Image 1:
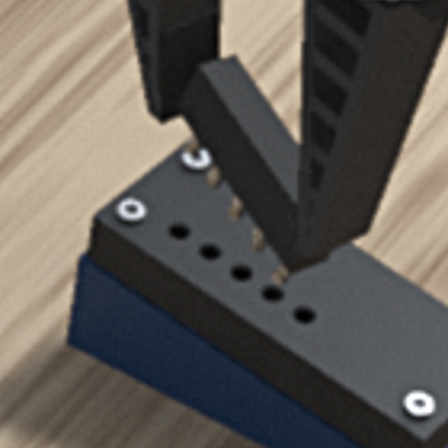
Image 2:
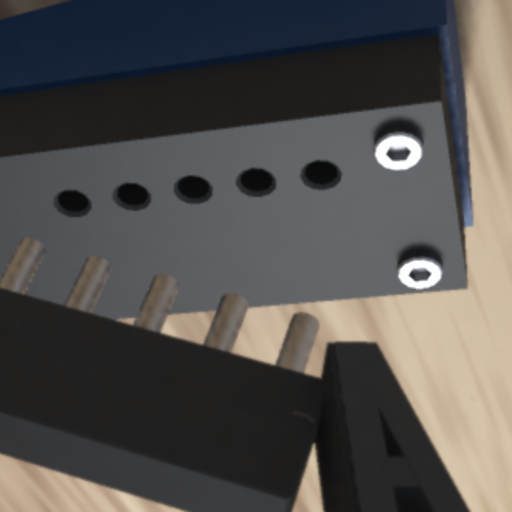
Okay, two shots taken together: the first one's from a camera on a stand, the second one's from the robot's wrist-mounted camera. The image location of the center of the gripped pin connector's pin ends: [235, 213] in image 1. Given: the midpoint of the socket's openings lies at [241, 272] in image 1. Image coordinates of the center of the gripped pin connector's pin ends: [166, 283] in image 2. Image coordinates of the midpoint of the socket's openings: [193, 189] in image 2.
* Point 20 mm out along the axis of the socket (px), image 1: [255, 202]
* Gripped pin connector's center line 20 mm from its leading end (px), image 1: [267, 154]
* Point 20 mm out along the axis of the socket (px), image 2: [176, 311]
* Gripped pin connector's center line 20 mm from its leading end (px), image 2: [103, 427]
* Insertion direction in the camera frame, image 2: [0.13, -0.75, 0.65]
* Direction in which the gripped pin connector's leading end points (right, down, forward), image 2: [0.34, -0.75, 0.57]
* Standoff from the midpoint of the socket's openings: 21 mm
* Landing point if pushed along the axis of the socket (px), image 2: [184, 154]
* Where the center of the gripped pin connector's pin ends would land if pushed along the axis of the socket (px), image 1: [220, 287]
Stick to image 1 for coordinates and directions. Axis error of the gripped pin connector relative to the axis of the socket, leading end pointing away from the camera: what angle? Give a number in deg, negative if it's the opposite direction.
7
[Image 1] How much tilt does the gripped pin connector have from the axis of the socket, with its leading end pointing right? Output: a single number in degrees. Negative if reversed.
-11
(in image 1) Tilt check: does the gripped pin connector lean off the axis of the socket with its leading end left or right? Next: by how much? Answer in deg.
Left, 11 deg
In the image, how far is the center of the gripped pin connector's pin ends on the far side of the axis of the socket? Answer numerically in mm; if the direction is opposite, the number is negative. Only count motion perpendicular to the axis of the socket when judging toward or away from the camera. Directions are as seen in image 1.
-5
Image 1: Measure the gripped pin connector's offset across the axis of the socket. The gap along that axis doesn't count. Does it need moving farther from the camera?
Yes.
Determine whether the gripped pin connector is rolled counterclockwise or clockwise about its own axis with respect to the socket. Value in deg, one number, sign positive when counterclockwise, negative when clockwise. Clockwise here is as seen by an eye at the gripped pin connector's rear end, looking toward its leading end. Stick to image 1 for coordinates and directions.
-16
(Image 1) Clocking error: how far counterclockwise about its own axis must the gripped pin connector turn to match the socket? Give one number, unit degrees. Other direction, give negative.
16
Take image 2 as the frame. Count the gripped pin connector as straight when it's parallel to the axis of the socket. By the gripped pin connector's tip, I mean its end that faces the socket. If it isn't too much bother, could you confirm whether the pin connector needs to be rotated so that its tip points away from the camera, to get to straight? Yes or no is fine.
Yes
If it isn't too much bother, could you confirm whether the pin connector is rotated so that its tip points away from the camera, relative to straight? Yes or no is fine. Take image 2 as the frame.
No
